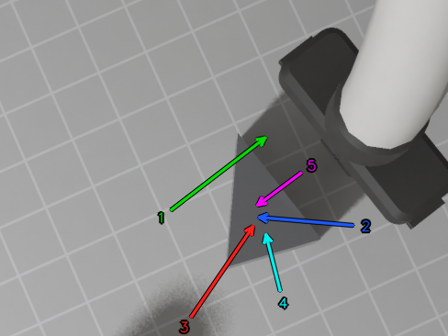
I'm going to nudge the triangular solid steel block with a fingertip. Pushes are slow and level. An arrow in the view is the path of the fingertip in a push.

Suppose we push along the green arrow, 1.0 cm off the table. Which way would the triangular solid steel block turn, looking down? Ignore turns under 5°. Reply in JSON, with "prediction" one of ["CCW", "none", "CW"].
{"prediction": "CW"}
